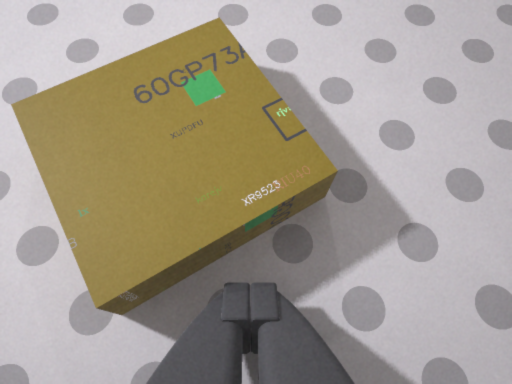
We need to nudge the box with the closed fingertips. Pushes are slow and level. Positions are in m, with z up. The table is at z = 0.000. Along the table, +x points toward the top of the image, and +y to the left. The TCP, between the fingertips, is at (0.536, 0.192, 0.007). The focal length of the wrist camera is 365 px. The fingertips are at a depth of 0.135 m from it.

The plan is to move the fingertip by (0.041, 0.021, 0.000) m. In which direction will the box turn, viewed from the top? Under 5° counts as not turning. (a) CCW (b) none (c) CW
b

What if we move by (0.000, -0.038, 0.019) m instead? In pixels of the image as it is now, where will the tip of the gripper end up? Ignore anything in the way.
(366, 291)
